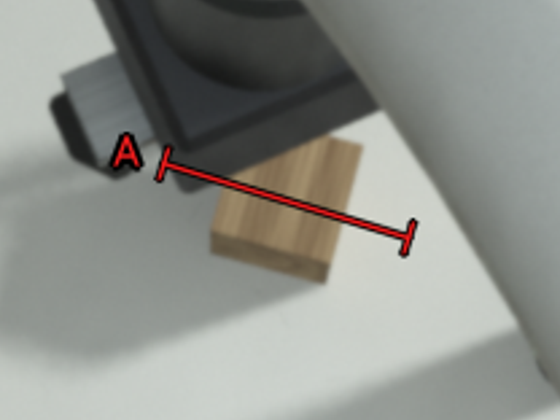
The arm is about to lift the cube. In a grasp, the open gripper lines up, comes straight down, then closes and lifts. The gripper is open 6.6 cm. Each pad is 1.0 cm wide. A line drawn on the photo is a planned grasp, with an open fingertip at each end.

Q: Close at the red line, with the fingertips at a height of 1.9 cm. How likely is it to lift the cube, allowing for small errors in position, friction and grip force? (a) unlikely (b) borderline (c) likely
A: c
